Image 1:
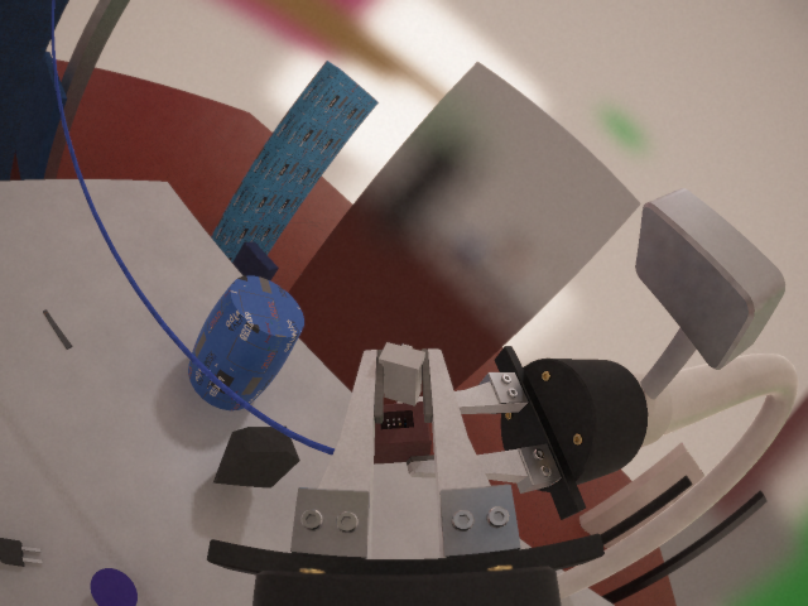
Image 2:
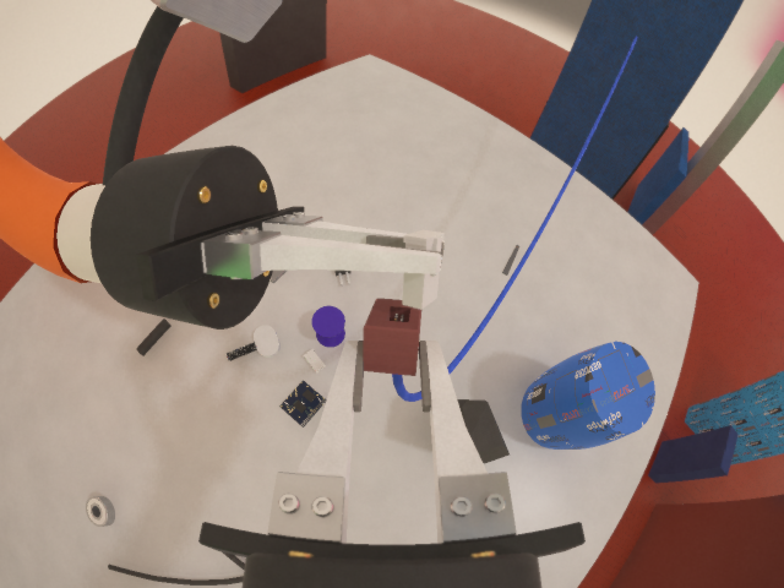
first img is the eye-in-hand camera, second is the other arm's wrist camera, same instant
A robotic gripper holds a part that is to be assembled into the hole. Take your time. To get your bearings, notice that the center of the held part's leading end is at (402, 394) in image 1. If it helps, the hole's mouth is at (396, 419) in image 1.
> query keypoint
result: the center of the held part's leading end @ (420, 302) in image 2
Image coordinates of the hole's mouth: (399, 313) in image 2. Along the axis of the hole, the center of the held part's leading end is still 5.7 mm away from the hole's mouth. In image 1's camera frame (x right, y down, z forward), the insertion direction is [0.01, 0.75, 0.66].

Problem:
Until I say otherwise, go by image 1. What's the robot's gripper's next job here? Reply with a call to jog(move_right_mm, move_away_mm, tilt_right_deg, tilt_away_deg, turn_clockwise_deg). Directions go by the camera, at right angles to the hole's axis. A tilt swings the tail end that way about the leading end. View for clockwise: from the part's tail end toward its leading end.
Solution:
jog(-2.3, -6.6, 0, 0, -24)

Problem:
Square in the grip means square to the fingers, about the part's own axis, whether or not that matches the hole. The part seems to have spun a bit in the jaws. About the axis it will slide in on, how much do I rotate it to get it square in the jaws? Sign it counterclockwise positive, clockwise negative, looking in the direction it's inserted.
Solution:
19.9°

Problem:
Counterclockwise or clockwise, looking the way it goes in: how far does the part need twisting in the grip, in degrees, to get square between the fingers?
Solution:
counterclockwise, 19.9 degrees
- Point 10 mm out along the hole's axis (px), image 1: (396, 404)
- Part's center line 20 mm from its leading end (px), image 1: (402, 358)
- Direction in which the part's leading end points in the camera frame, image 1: [0.01, 0.75, 0.66]
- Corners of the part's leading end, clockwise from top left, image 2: (402, 305), (418, 294), (436, 299), (421, 310)
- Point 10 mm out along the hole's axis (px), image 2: (400, 284)
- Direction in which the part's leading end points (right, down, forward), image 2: [-0.04, 0.93, 0.35]
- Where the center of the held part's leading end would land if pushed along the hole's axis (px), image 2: (418, 319)
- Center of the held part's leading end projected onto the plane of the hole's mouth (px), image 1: (402, 403)

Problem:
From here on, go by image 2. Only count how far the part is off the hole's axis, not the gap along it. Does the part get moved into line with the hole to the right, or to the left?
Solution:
left

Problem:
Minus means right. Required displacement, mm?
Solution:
6.4 mm
